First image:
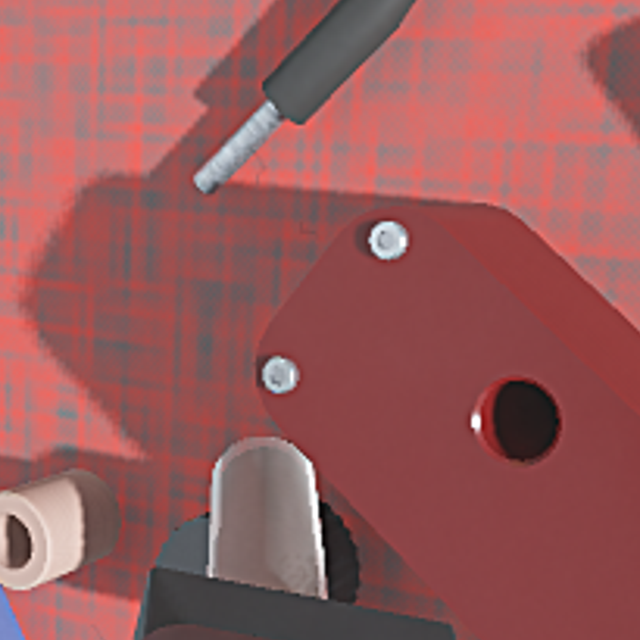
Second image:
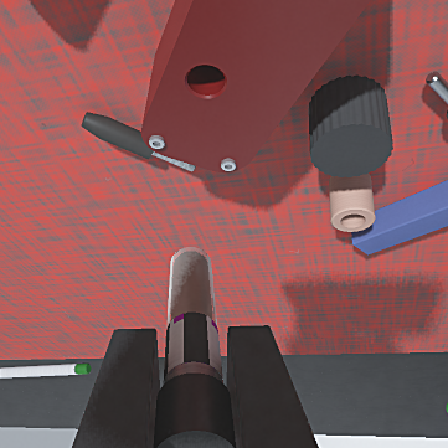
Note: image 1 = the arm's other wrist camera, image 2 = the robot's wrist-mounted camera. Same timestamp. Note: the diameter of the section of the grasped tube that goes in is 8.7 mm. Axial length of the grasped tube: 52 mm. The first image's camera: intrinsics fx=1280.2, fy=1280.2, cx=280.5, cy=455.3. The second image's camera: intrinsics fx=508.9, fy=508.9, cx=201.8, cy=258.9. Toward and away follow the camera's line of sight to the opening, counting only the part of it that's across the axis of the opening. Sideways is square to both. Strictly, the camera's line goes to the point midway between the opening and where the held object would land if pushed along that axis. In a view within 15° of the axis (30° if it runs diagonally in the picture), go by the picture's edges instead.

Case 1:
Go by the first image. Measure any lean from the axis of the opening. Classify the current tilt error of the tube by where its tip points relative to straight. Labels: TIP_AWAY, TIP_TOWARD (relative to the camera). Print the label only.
TIP_AWAY

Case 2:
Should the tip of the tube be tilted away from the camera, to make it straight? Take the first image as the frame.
No

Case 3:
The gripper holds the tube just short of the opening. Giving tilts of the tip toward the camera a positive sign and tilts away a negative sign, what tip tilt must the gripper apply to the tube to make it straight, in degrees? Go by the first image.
+20°

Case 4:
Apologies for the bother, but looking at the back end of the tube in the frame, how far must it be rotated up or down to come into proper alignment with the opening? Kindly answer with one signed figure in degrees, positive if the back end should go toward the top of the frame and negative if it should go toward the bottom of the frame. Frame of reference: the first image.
+28°

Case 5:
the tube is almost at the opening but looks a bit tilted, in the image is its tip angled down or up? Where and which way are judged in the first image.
its tip is angled up.

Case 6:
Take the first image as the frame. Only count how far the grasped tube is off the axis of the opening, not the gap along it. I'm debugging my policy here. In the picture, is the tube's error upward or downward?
Upward

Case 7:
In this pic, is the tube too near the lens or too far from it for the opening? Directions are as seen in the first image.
Too far
